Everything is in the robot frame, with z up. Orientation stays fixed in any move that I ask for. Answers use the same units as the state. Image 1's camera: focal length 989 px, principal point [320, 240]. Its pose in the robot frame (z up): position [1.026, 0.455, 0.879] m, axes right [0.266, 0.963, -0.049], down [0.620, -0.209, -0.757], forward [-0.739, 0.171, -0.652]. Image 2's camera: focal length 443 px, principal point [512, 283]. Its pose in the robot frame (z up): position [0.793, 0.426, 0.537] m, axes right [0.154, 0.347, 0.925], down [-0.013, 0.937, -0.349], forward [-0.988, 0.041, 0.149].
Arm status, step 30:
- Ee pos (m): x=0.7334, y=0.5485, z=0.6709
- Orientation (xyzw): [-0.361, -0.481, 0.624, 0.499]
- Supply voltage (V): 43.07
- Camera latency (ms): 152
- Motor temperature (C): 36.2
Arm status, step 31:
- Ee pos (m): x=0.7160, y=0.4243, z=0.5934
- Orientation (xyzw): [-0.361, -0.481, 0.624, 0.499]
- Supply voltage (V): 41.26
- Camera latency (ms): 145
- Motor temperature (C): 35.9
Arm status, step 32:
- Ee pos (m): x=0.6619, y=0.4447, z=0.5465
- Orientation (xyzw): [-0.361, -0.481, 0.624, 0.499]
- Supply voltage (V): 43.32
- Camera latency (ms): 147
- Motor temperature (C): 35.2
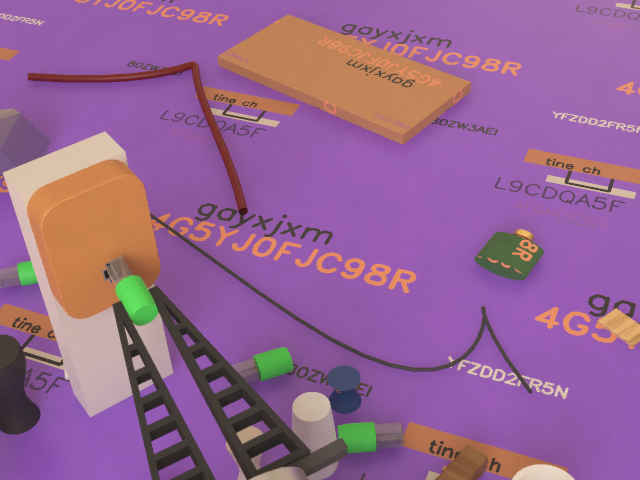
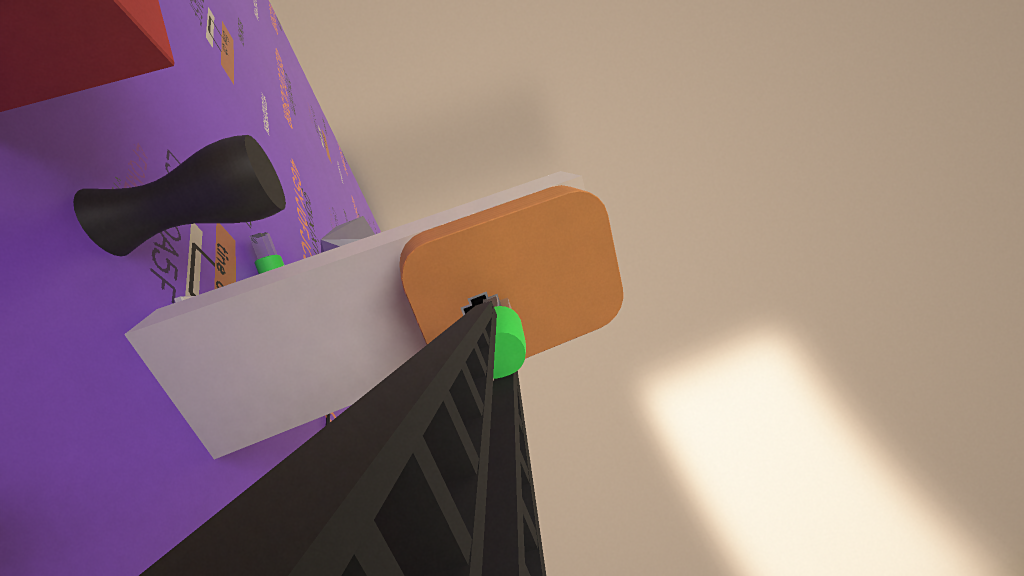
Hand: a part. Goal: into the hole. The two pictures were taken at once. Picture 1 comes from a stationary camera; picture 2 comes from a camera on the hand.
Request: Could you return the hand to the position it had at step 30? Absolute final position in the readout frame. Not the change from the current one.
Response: x=0.7334, y=0.5485, z=0.6709

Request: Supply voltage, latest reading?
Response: 43.32 V

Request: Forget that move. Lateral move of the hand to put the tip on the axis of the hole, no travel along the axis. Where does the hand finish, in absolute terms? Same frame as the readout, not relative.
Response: x=0.6623, y=0.4437, z=0.5425

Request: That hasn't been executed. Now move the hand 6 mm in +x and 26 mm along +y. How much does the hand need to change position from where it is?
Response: x=0.0060, y=0.0260, z=0.0000
